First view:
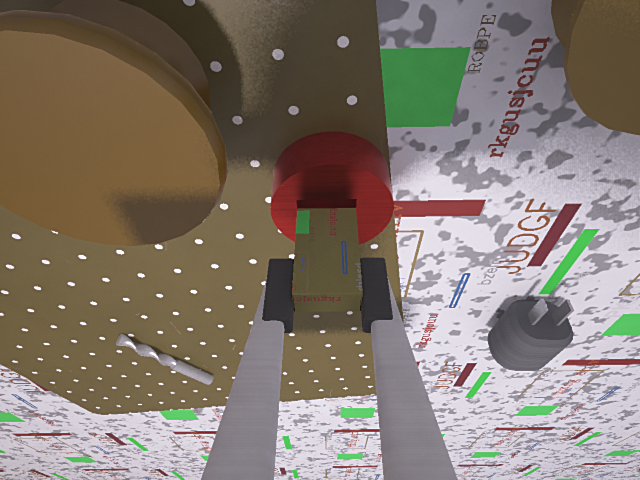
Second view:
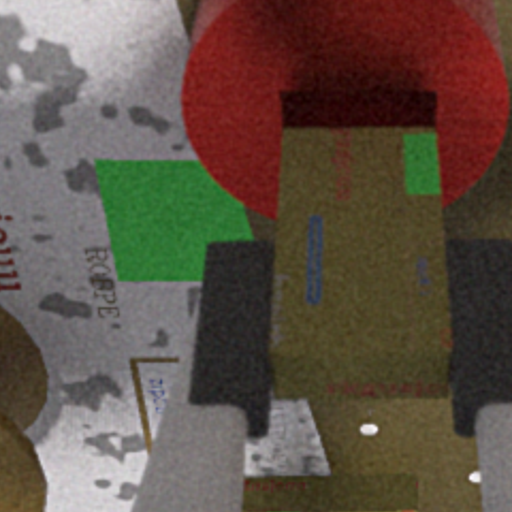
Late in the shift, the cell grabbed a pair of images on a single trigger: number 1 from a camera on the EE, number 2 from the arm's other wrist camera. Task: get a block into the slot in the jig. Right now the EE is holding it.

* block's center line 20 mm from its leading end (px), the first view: (327, 261)
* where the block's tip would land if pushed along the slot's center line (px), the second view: (359, 129)
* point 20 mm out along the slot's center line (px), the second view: (357, 223)
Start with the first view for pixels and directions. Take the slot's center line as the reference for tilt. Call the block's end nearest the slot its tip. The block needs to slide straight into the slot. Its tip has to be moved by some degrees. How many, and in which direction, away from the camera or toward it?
5.0 degrees, toward the camera.
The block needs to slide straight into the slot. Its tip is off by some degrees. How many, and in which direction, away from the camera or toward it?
5.0 degrees, away from the camera.
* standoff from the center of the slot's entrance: 4.7 mm
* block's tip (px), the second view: (359, 151)
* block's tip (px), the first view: (326, 217)
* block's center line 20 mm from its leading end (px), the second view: (360, 269)
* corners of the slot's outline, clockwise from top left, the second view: (279, 90), (437, 90), (434, 150), (283, 150)
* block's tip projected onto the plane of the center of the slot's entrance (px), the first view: (326, 207)
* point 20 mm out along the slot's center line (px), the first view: (327, 255)
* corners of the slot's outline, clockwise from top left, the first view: (296, 200), (356, 199), (355, 218), (298, 219)
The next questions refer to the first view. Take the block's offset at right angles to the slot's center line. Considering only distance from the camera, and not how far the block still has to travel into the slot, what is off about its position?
It is too close to the camera
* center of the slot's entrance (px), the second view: (358, 121)
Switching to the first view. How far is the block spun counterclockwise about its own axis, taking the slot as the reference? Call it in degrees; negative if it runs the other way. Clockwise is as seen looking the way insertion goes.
-0.1
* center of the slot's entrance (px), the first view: (326, 209)
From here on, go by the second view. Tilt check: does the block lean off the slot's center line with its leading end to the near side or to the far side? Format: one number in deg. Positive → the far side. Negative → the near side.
-5.0
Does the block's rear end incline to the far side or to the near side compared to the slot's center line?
far side
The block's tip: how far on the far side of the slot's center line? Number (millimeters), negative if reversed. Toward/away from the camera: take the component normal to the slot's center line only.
+1.3
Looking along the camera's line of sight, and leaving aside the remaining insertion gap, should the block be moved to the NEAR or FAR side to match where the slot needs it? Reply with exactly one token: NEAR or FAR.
NEAR
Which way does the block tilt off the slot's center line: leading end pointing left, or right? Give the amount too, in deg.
0.8° left
